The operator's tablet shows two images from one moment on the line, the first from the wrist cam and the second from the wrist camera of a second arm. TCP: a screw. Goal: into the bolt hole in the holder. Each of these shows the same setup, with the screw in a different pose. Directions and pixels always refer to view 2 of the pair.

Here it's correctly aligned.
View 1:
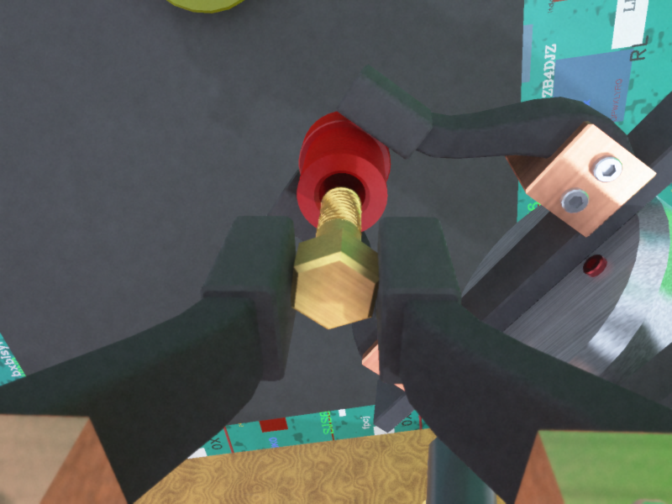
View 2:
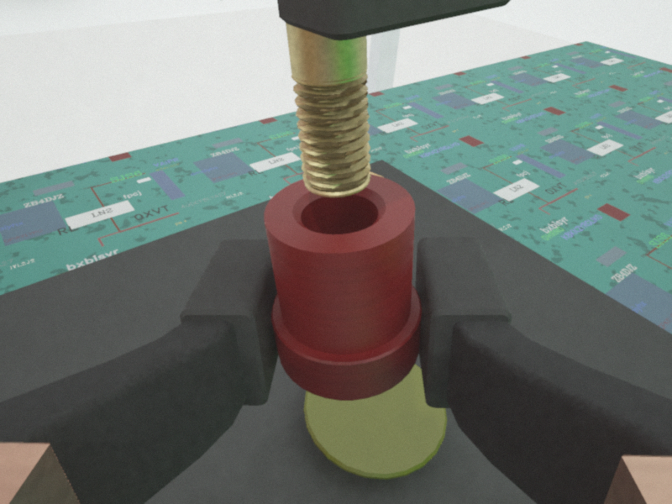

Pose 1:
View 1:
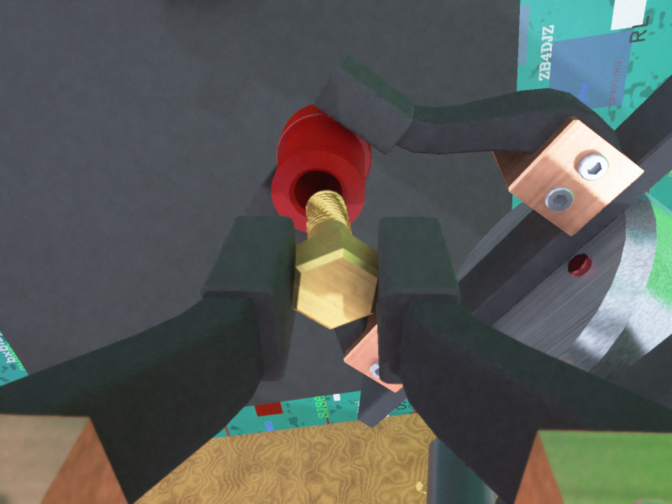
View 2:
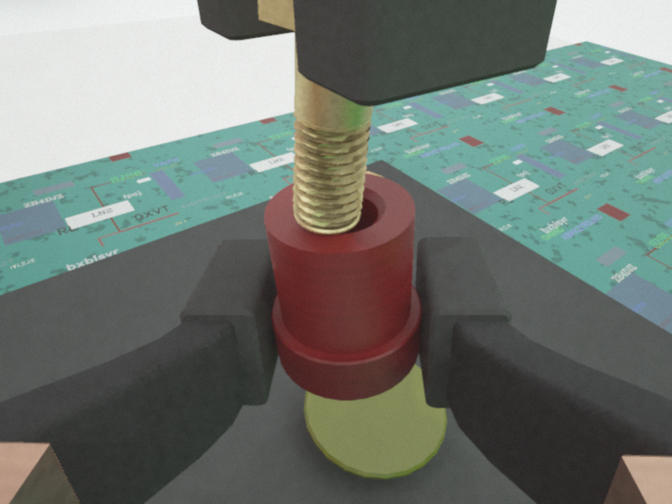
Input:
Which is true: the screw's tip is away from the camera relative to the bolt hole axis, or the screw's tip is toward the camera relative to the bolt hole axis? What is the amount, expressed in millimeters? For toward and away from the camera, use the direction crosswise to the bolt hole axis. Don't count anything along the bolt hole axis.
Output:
toward, 2.5 mm

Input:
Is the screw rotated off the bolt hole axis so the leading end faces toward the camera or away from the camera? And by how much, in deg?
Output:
away, 4 degrees

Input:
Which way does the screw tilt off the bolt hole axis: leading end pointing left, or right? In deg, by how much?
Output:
left, 7 degrees

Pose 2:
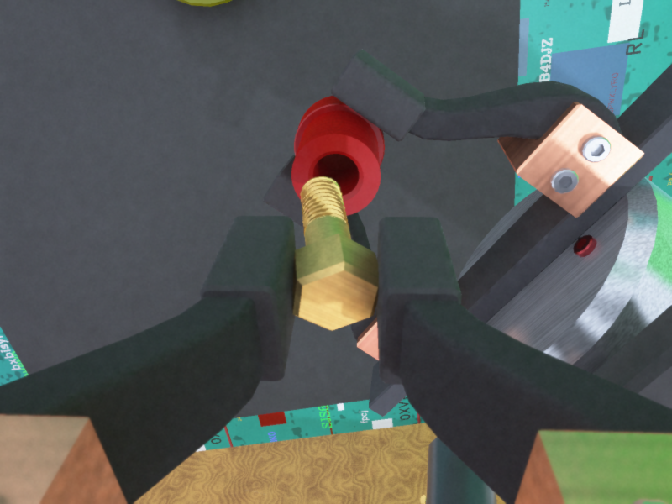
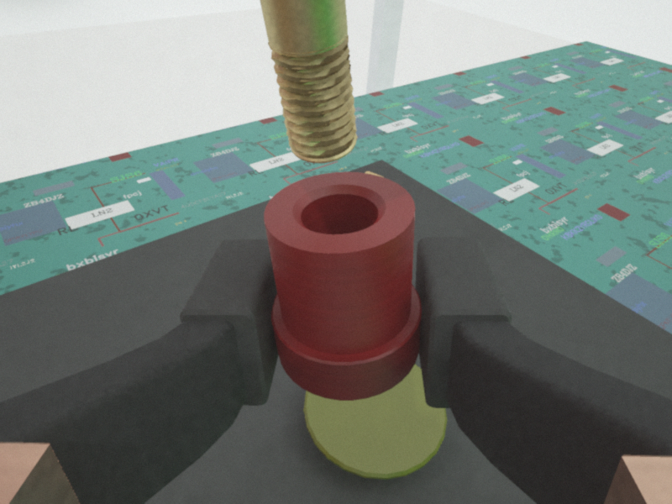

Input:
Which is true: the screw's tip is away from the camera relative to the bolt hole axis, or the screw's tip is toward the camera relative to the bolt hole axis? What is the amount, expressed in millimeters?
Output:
away, 2.3 mm

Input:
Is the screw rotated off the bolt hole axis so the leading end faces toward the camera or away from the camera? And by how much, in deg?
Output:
away, 12 degrees

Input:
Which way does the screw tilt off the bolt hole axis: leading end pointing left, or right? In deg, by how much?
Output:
right, 3 degrees

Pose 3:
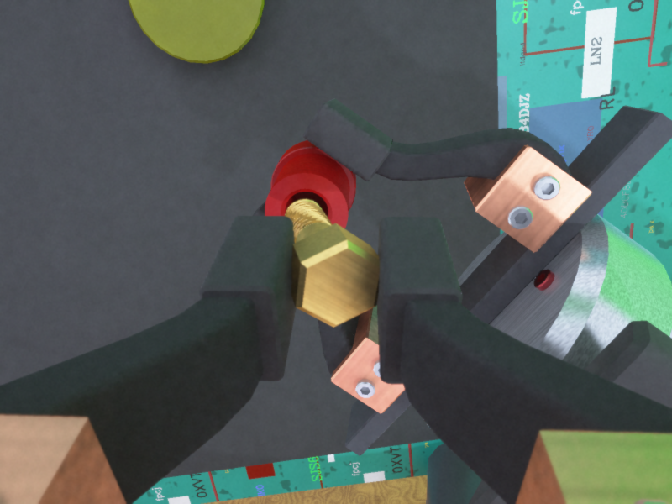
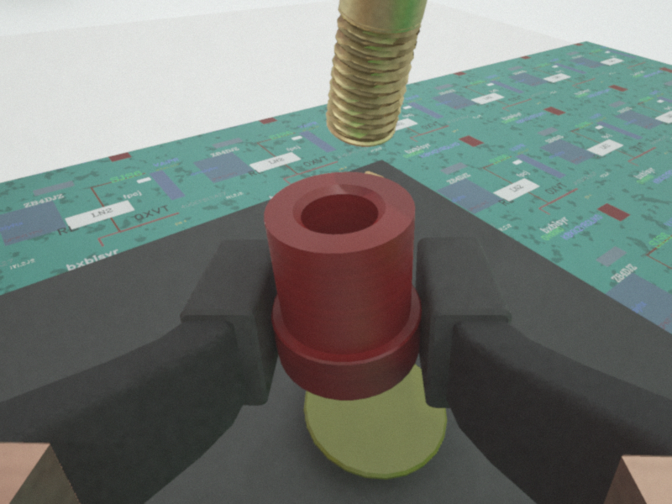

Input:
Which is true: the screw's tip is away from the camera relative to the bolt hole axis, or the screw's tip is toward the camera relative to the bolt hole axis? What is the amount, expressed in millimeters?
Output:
away, 1.1 mm

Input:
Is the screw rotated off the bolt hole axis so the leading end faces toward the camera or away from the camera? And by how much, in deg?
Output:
away, 14 degrees

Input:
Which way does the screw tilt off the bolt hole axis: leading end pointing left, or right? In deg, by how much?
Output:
left, 10 degrees

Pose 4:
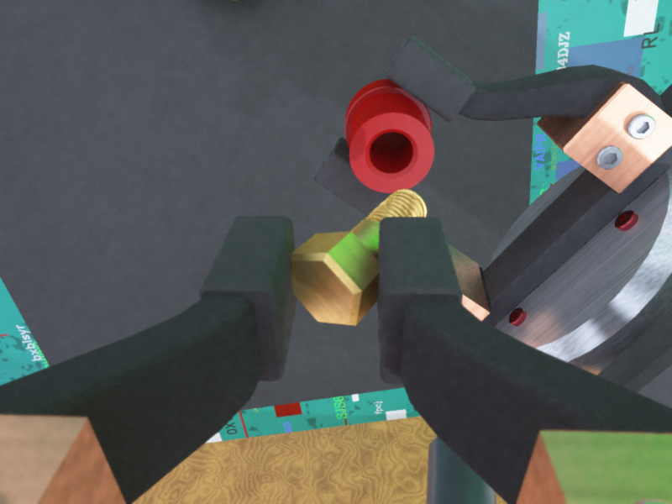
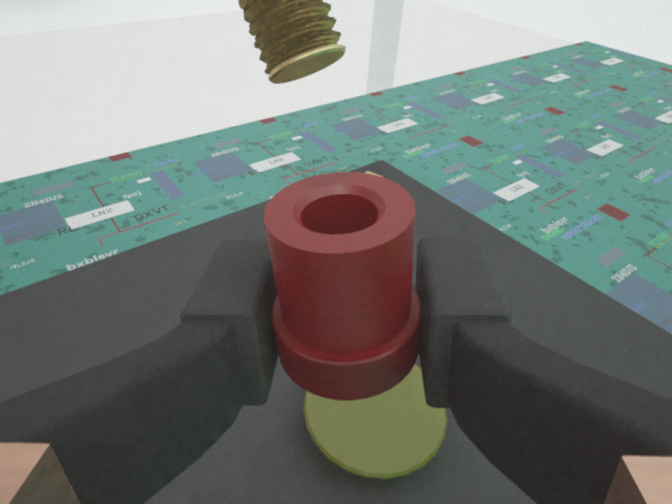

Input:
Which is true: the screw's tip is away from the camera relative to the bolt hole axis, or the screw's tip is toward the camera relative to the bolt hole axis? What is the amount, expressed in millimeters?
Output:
toward, 3.8 mm

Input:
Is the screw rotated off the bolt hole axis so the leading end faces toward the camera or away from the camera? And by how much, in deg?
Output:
toward, 27 degrees

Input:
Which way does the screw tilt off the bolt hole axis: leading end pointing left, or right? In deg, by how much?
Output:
right, 17 degrees
